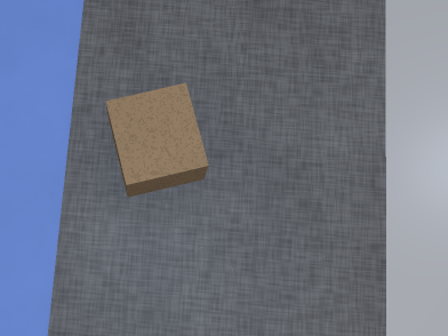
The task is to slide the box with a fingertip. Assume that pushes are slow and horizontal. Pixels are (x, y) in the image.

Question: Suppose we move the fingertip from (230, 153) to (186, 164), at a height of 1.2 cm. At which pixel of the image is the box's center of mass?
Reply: (156, 141)

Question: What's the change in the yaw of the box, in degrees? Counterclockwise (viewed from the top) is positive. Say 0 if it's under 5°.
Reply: -21
